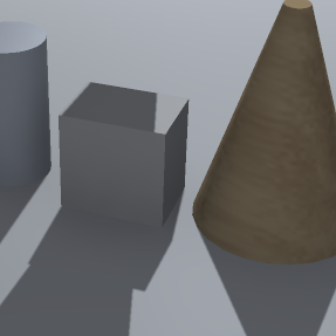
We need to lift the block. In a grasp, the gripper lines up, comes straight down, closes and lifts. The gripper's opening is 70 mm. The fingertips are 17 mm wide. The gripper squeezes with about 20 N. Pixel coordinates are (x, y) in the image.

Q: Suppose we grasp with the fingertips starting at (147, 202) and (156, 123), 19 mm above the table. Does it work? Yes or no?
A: Yes
